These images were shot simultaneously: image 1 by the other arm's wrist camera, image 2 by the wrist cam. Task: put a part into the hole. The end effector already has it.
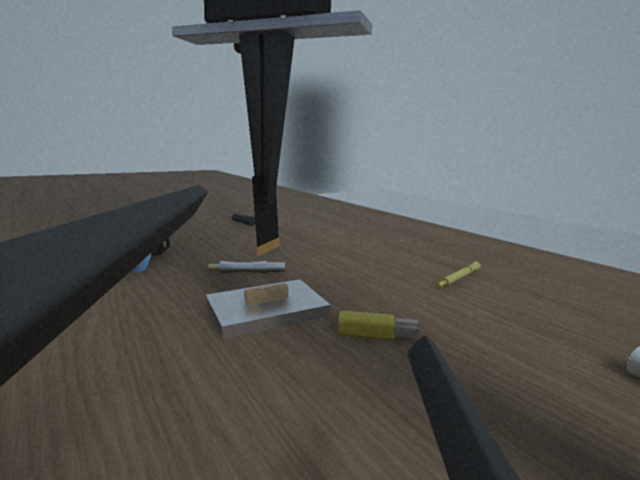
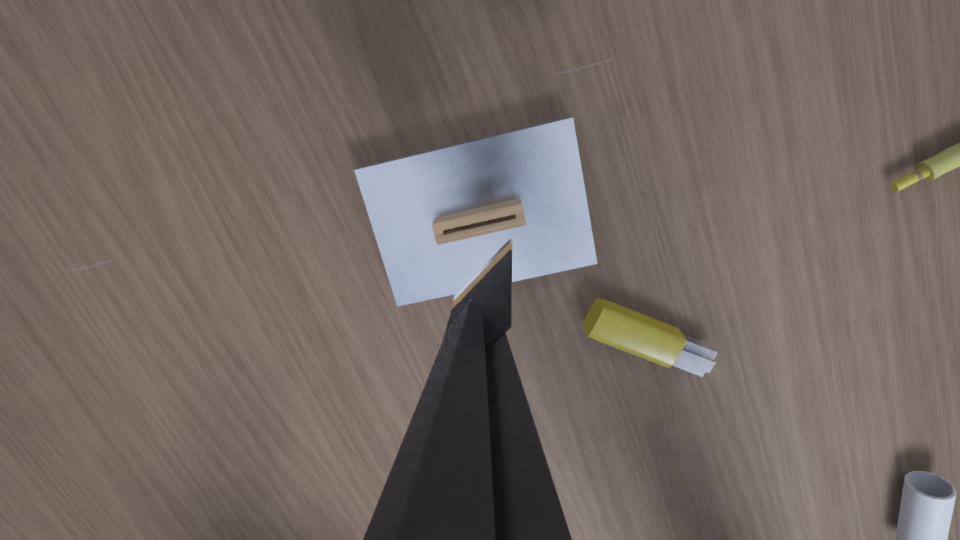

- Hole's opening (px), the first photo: x=266, y=288
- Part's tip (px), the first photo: x=269, y=256
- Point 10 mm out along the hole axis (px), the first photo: x=266, y=275
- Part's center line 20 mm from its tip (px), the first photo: x=267, y=227
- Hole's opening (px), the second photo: x=478, y=224
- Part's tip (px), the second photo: x=482, y=268
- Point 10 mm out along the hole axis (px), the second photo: x=478, y=232
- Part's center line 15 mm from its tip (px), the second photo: x=479, y=287
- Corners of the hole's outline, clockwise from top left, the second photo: x=442, y=230, x=514, y=214, x=515, y=218, x=443, y=234
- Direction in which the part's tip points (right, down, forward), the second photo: [0.06, -0.34, 0.94]
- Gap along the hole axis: 26.0 mm
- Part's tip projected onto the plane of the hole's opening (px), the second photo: x=483, y=243
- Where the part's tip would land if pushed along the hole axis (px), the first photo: x=269, y=291

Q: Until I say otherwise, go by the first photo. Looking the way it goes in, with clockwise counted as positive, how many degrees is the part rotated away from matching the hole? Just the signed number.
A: -35

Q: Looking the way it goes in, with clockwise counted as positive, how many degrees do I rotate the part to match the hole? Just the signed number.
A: +35

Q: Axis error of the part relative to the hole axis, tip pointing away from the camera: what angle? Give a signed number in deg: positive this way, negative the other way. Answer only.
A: 1

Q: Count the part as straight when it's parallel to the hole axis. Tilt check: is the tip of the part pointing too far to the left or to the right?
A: right

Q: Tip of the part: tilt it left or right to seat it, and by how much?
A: Left by 3°

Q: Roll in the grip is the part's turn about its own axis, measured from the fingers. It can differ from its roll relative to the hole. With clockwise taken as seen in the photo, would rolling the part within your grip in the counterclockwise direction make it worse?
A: No

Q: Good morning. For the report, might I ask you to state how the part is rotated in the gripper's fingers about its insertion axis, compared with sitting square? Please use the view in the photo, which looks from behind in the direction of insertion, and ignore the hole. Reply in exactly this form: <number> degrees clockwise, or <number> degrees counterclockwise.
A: 6 degrees clockwise

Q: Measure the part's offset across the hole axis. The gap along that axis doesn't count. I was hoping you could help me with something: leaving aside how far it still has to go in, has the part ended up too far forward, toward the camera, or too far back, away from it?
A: forward

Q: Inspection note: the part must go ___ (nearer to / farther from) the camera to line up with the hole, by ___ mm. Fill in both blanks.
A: Farther from, 6.3 mm

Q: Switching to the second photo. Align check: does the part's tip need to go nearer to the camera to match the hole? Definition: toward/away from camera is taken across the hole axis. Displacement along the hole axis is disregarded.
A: Yes

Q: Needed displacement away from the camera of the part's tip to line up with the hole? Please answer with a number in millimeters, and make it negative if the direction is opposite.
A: -6.4
